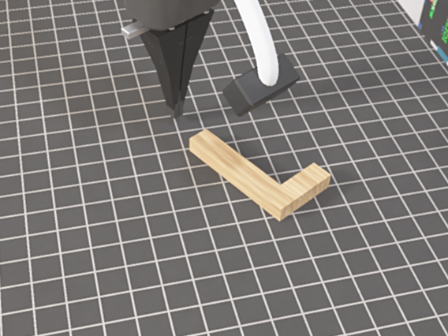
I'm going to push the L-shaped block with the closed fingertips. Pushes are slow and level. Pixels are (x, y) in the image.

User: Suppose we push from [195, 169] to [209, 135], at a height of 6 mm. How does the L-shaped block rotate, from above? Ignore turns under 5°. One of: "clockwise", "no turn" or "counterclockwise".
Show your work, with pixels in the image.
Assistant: In the image, it goes mostly up.
The center of mass is at [258, 176].
The push's line passes left of the center of mass.
Pushing up, left of the center of mass, turns it clockwise.
Answer: clockwise
